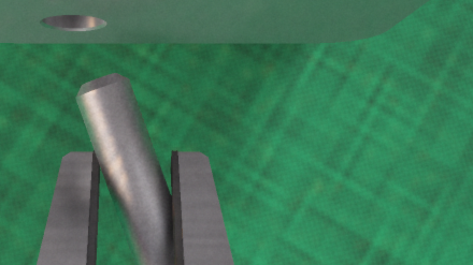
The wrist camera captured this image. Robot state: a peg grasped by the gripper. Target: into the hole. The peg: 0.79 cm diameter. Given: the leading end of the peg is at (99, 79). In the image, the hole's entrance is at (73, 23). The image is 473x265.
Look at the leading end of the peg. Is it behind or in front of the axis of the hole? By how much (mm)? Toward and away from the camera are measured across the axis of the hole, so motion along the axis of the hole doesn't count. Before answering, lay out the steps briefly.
Leading end at (99, 79), hole at (73, 23)
Gap along the axis ≈ 7.3 mm
Pushed straight in, it lands at (99, 28)
Its miss has a component of 4.5 px away from the viewer
Scale that way ≈ 1.72 px/mm
Offset = 4.5 / 1.72 = 2.6 mm
So: Behind, 2.6 mm
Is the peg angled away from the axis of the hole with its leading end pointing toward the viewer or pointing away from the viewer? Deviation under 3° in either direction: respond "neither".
Toward
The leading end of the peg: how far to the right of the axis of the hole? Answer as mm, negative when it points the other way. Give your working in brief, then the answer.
Leading end at (99, 79), hole at (73, 23)
Gap along the axis ≈ 7.3 mm
Pushed straight in, it lands at (99, 28)
Its miss has a component of 26.2 px to the right
Scale that way ≈ 7.2 px/mm
Offset = 26.2 / 7.2 = 3.6 mm
So: 3.6
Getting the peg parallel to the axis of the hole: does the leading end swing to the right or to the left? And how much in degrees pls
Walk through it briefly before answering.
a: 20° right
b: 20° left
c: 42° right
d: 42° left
Leading end at (99, 79)
20 mm back along its center line: (147, 215)
If it were straight, that would be at (97, 225)
The difference has a component of 51.0 px to the right
At about 7.35 px/mm, that's 51.0 / 7.35 = 6.9 mm
Its rear end leans asin(6.9 / 20) = 20° that way, so its leading end points to the left
So: a
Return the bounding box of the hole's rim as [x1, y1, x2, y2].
[42, 15, 104, 30]
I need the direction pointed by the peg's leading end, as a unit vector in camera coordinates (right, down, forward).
[-0.34, -0.94, 0.06]
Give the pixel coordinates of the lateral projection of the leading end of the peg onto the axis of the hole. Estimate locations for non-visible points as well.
(72, 75)
